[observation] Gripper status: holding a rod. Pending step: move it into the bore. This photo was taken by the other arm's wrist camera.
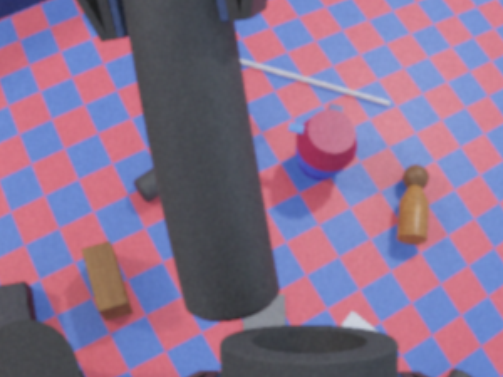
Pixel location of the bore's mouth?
x=309, y=340
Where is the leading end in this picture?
x=233, y=302
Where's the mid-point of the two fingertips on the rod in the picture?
x=181, y=25
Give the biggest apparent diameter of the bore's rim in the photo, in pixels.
116
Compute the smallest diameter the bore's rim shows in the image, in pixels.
24
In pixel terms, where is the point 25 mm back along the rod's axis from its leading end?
x=207, y=175
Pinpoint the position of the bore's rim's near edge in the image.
x=313, y=353
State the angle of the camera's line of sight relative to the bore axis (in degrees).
78
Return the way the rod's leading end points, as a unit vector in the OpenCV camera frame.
[0.14, 0.96, 0.23]
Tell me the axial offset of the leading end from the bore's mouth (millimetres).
5
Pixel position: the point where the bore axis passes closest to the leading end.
x=309, y=312
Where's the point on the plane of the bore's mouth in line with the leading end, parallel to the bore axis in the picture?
x=233, y=327
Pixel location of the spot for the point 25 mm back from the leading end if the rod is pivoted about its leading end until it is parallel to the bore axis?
x=233, y=169
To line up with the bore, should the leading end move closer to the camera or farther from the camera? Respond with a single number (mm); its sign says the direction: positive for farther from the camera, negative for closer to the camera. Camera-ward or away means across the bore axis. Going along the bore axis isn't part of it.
-12
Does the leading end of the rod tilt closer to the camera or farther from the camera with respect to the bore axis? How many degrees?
18° farther
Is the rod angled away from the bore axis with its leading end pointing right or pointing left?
right
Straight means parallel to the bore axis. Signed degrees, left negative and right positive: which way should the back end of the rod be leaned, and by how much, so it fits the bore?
+10°
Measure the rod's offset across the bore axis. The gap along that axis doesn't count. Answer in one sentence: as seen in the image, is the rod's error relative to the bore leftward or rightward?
Its error is leftward.
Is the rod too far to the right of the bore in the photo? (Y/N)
N
